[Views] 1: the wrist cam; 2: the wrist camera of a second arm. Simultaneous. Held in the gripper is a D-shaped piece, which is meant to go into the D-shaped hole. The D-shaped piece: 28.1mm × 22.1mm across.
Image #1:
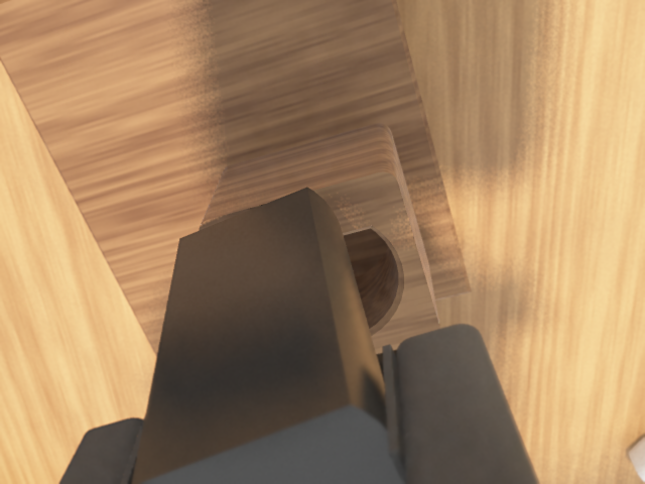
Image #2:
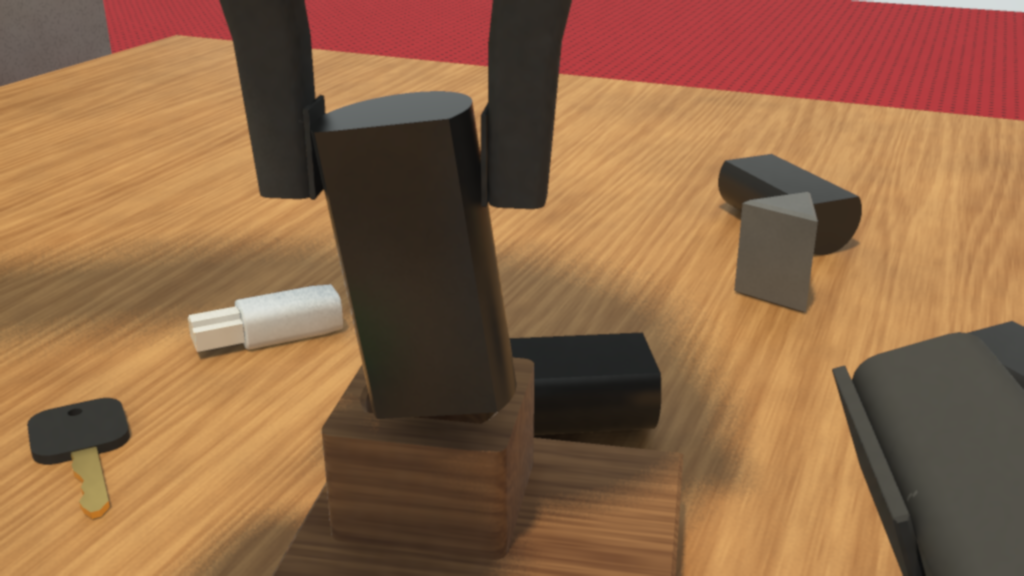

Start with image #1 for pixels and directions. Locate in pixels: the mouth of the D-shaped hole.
[323, 283]
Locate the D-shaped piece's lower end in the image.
[262, 252]
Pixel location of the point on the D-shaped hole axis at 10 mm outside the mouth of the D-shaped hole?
[321, 313]
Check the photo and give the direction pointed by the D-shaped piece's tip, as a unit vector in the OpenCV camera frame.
[-0.09, -0.44, 0.89]
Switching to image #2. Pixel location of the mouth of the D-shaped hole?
[433, 394]
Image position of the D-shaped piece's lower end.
[444, 393]
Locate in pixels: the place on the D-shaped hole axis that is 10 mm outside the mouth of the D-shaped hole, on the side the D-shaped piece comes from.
[431, 352]
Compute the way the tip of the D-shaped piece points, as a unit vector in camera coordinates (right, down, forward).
[0.14, 0.91, 0.40]
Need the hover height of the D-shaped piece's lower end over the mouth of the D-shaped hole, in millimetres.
9.2
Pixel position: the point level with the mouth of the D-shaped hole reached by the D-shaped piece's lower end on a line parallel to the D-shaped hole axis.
[445, 434]
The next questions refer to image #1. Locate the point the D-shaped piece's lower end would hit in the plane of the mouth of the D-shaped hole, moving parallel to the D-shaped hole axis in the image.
[268, 227]
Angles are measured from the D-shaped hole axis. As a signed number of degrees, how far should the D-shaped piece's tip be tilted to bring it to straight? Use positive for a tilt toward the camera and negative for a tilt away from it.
+3°
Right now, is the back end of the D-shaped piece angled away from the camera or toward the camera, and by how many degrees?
Toward the camera, 3 degrees
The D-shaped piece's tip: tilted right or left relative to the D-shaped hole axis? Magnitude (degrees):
7 degrees left
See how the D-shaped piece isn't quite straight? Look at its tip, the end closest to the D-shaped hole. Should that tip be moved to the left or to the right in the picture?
Right
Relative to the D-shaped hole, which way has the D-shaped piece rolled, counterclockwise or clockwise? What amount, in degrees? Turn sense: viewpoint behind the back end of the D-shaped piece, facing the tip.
4 degrees counterclockwise
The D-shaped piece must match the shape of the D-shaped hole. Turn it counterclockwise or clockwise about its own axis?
clockwise
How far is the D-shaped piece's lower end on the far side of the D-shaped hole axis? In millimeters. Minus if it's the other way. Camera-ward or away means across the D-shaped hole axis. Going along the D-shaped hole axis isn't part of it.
-10.0
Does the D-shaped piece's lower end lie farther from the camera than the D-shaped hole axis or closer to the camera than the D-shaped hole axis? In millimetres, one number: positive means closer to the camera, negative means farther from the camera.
10.0
